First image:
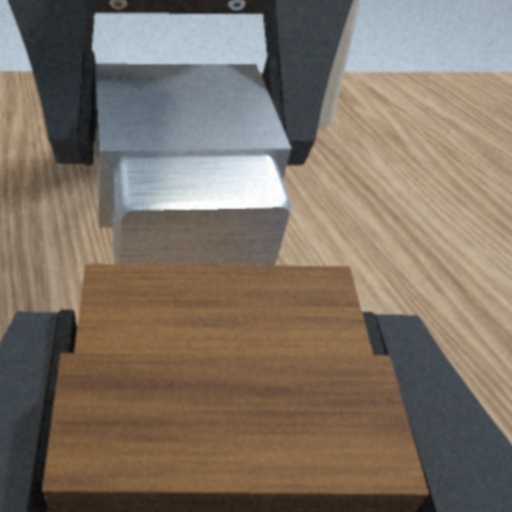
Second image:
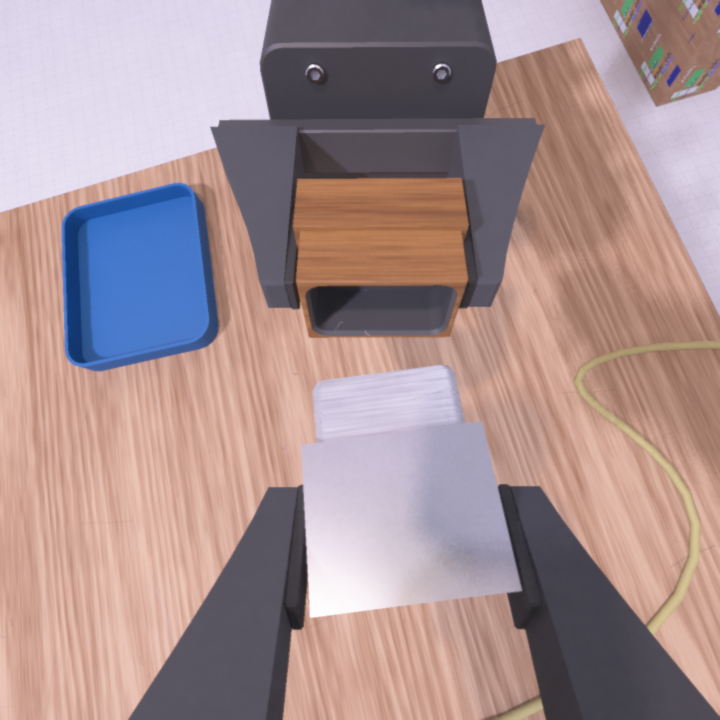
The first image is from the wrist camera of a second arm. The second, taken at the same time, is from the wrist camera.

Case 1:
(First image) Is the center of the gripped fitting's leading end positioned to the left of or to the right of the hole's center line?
Left

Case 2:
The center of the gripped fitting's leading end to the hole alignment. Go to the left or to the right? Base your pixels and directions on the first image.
Right

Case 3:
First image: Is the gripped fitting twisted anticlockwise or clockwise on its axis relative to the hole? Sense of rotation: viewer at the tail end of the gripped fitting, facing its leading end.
Anticlockwise

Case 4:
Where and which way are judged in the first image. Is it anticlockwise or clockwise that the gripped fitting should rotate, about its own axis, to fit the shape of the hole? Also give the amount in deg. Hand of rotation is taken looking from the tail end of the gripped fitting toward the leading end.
Clockwise, 4°

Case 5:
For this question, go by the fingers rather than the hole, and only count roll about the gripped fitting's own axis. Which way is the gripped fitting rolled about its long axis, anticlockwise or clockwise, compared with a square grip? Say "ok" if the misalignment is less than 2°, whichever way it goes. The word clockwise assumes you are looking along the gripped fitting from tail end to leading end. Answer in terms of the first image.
Anticlockwise

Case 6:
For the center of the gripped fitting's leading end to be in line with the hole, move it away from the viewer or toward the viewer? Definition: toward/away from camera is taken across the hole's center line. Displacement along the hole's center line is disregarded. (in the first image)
Toward

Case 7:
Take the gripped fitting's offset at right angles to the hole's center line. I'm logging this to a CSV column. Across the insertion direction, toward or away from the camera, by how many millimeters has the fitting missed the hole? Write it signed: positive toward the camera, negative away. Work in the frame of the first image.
-5

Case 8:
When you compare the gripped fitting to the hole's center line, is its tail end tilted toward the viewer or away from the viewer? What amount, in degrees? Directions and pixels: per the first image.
Away, 2°

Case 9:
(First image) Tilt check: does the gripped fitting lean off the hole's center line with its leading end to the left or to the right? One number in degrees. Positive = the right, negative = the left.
7

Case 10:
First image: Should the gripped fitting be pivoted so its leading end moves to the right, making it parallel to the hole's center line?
No
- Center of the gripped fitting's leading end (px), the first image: (202, 242)
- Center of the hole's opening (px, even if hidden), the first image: (212, 311)
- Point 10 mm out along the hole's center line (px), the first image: (209, 260)
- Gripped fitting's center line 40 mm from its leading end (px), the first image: (176, 112)
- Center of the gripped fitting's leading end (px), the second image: (383, 386)
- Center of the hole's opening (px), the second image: (380, 312)
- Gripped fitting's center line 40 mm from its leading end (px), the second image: (410, 572)
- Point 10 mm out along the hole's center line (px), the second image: (381, 348)
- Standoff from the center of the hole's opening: 1.8 cm
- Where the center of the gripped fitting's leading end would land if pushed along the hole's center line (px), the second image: (381, 323)
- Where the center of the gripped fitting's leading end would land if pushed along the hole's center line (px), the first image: (207, 328)
